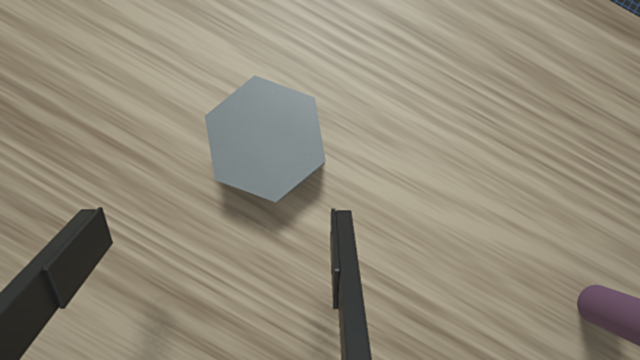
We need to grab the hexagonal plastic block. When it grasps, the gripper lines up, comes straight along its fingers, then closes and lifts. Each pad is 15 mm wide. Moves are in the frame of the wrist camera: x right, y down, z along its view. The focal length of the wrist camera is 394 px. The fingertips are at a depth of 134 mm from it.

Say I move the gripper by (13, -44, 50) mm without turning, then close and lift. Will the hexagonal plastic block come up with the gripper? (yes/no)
yes

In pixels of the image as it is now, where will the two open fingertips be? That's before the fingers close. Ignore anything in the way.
(195, 118) and (356, 119)

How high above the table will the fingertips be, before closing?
28 mm

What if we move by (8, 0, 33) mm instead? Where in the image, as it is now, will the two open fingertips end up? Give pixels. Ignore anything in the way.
(169, 216) and (346, 217)

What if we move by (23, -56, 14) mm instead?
(190, 72) and (390, 73)
